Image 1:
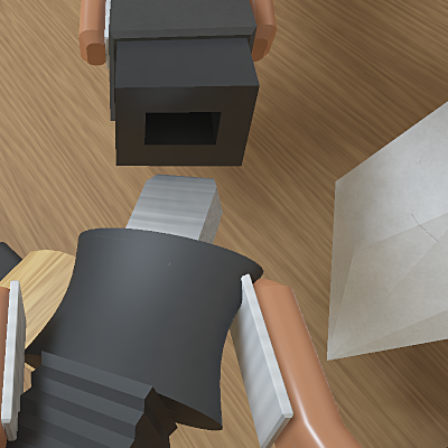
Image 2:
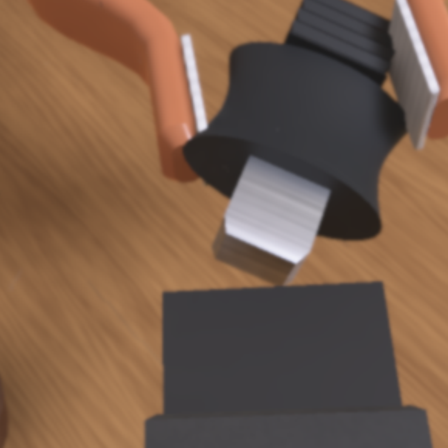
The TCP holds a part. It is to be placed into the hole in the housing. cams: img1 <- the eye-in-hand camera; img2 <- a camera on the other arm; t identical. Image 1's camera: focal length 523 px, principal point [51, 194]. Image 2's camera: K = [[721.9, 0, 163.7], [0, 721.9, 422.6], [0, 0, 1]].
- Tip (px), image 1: [188, 186]
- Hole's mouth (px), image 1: [181, 129]
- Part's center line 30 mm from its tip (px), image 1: [116, 371]
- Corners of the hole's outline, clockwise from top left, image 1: [145, 112], [221, 112], [215, 145], [144, 145]
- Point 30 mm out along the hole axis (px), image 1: [195, 285]
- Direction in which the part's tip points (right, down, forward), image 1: [0.42, -0.76, 0.50]
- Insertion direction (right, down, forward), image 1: [0.11, -0.73, 0.68]
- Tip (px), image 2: [254, 261]
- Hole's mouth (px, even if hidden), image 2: [266, 330]
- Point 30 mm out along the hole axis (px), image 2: [250, 122]
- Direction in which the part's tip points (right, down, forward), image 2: [-0.33, 0.82, -0.47]
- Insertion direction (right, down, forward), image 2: [0.01, 0.91, -0.41]
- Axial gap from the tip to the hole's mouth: 10.8 mm
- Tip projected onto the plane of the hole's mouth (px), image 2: [260, 341]
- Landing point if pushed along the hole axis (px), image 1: [183, 139]
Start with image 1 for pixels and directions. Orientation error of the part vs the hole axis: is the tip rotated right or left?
Right
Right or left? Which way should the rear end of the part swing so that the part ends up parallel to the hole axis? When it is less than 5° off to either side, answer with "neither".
Right
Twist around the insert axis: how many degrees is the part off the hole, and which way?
16°, counterclockwise
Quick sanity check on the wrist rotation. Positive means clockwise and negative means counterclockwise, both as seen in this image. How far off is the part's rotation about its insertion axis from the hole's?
-16°
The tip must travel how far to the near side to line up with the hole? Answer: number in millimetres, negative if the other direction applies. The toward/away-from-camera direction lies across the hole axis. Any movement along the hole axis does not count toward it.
2.3
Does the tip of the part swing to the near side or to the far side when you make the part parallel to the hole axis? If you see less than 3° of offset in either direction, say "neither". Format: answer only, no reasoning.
Far side
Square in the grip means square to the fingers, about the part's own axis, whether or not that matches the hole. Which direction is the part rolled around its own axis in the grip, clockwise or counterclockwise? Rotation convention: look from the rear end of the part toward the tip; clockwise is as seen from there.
Counterclockwise
